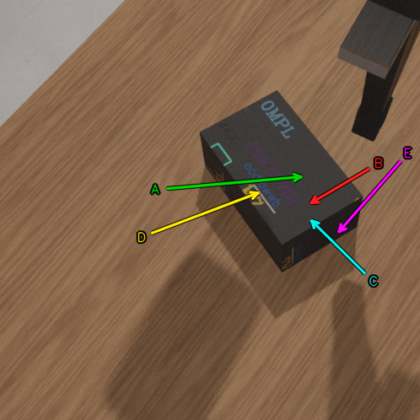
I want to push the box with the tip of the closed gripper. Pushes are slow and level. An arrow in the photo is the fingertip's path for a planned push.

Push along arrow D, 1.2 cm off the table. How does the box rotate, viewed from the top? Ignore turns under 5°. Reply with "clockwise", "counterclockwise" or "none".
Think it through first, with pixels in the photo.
The push goes from (152, 232) to (257, 193).
In the photo, it goes mostly right.
The center of mass is at (279, 180).
The push's line passes through the center of mass.
Pushing right, through the center of mass, slides it with almost no turn.
Answer: none
